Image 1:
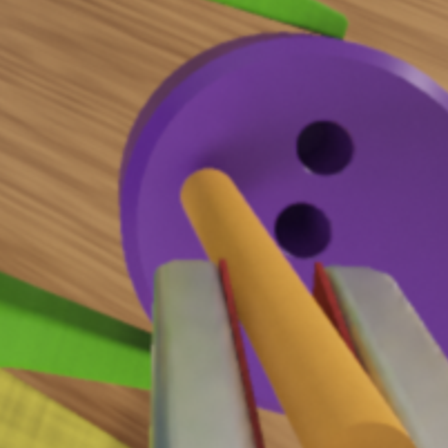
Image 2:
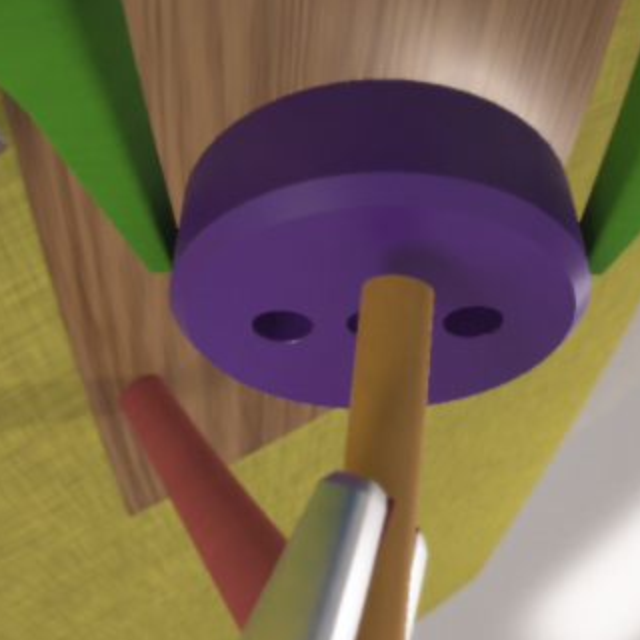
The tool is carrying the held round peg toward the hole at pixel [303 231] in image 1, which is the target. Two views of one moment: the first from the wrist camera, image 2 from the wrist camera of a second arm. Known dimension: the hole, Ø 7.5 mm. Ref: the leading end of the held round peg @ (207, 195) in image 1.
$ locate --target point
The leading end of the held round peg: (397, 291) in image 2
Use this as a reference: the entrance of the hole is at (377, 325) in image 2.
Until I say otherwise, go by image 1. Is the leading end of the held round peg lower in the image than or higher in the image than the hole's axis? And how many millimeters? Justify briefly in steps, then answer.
Tip at (207, 195), hole at (303, 231)
Gap along the axis ≈ 4.4 mm
Pushed straight in, it lands at (203, 187)
Its miss has a component of 40.5 px up in the image
Scale that way ≈ 7.4 px/mm
Offset = 40.5 / 7.4 = 5.5 mm
Final answer: 5.5 mm higher
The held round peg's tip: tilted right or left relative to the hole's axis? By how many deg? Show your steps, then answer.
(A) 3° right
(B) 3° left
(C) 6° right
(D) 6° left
Tip at (207, 195)
30 mm back along its center line: (286, 327)
If it were straight, that would be at (253, 281)
The difference has a component of 33.6 px right
At about 11.13 px/mm, that's 33.6 / 11.13 = 3.0 mm
Its tail end leans asin(3.0 / 30) = 6° that way, so its tip points left
Final answer: D
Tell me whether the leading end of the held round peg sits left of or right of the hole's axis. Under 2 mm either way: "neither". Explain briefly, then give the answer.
Tip at (207, 195), hole at (303, 231)
Gap along the axis ≈ 4.4 mm
Pushed straight in, it lands at (203, 187)
Its miss has a component of 99.2 px left
Scale that way ≈ 7.54 px/mm
Offset = 99.2 / 7.54 = 13.2 mm
Final answer: Left
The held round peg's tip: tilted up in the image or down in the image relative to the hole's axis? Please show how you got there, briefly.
Tip at (207, 195)
30 mm back along its center line: (286, 327)
If it were straight, that would be at (253, 281)
The difference has a component of 47.2 px down in the image
At about 10.93 px/mm, that's 47.2 / 10.93 = 4.3 mm
Its tail end leans asin(4.3 / 30) = 8° that way, so its tip points up in the image
Final answer: Up
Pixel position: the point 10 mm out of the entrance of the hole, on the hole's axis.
(324, 256)
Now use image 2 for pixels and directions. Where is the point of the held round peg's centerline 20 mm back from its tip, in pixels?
(380, 489)
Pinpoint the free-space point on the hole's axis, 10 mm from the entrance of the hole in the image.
(380, 401)
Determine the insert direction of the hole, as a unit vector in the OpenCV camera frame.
[0.00, -0.89, 0.46]
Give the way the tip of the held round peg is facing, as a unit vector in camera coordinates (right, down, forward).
[0.11, -0.94, 0.33]
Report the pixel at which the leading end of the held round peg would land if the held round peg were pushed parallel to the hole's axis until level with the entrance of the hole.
(395, 256)
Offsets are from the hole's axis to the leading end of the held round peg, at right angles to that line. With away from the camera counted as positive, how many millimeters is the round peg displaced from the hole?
-14.0 mm
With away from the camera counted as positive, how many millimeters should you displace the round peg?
14.0 mm
